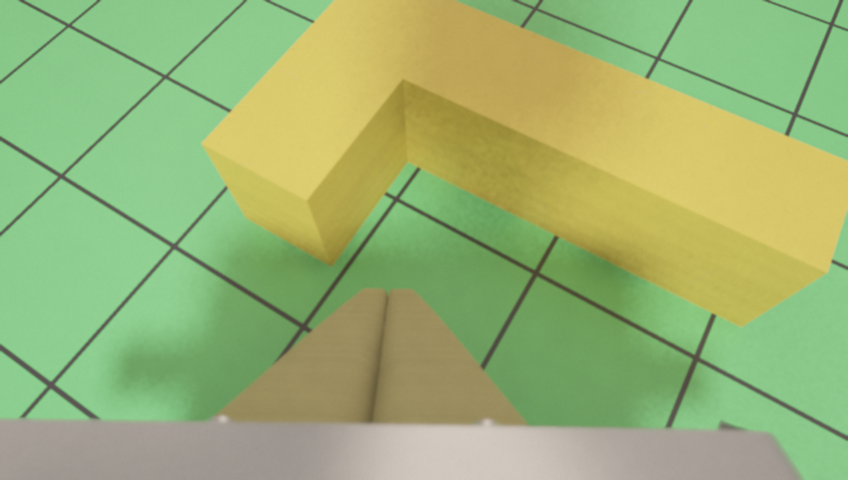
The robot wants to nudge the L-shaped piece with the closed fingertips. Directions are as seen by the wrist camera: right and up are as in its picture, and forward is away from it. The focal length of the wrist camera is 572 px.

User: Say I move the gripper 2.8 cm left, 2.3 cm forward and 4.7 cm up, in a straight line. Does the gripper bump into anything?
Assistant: Yes.

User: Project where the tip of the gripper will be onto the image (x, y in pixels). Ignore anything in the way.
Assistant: [291, 132]

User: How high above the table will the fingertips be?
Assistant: 1.3 cm

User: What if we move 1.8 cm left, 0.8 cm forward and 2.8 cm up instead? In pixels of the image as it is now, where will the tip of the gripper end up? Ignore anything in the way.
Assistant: [317, 198]

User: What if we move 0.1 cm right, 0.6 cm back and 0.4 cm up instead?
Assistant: [393, 301]

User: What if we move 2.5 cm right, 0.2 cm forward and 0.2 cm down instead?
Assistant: [498, 321]

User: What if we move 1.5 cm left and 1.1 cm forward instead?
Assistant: [331, 309]

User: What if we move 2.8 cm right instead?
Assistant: [509, 314]
